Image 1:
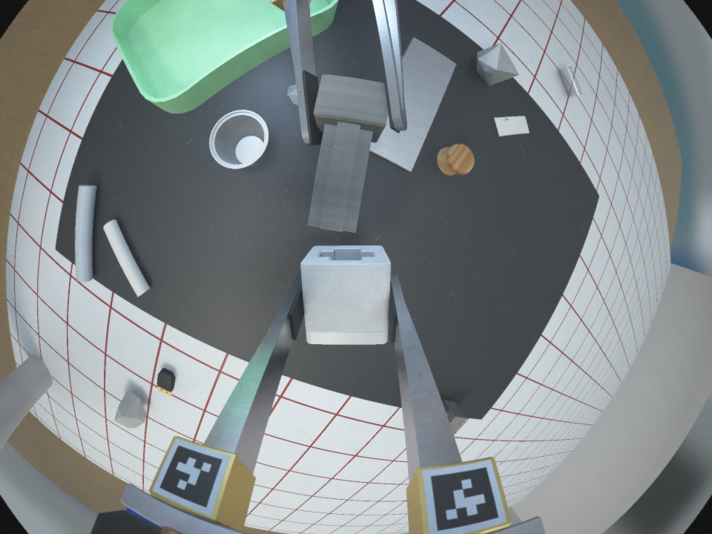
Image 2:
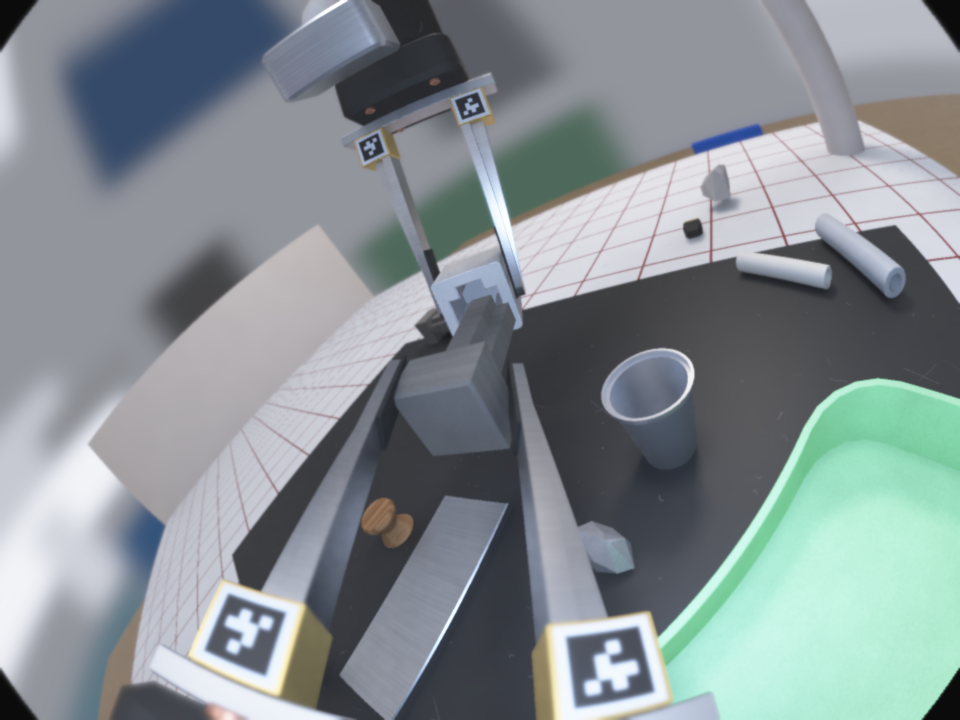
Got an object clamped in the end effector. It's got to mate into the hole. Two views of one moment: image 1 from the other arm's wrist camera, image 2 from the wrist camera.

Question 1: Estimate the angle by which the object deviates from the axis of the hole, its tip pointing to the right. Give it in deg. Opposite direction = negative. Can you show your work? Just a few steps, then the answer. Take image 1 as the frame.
Tip at (332,228)
50 mm back along its center line: (350,122)
If it were straight, that would be at (331,119)
The difference has a component of 19.0 px to the right
At about 2.23 px/mm, that's 19.0 / 2.23 = 8.5 mm
Its tail end leans asin(8.5 / 50) = 10° that way, so its tip points to the left
So: -10
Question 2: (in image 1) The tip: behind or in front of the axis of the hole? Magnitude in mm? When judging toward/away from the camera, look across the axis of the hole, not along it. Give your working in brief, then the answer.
Image 1: tip at (332,228), hole at (346,253)
Image 2: tip at (490,317), hole at (477,306)
Let g be the gap along the axis, d the offset away from image 1's camera, and s the offset to the right in image 1
s ≈ -6.3 mm
In image 1 it looks 11.3 mm out along the axis: 0.97 g + 0.22 d + 0.01 s = 11.3
In image 2 it looks 3.2 mm out along the axis: 0.39 g + 0.72 d + 0.57 s = 3.2
Solving: g = 10.9 mm, d = 3.5 mm
So: behind, 3.5 mm
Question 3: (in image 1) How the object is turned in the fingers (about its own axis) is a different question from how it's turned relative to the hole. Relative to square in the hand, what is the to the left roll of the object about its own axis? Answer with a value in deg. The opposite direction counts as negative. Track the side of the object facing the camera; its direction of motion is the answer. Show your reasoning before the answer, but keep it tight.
Across its tip, its midline runs from (309,224) to (355,231)
Square in the fingers, that would run from (312,224) to (353,232)
So it's rolled about 26° to the right
So: -26
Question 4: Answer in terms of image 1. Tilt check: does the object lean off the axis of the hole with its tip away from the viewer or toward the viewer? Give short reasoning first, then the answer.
Tip at (332,228)
50 mm back along its center line: (350,122)
If it were straight, that would be at (331,119)
The difference has a component of 1.5 px away from the viewer
At about 0.59 px/mm, that's 1.5 / 0.59 = 2.5 mm
Its tail end leans asin(2.5 / 50) = 3° that way, so its tip points toward the viewer
So: toward
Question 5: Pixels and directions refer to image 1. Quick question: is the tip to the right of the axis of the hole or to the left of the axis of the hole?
left
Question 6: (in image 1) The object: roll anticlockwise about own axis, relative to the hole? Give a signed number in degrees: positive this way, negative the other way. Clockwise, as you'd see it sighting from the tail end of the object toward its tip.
2
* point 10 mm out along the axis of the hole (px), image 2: (474,314)
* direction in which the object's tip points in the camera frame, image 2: [0.22, -0.60, 0.77]
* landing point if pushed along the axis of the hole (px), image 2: (492,307)
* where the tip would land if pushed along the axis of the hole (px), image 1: (332,251)
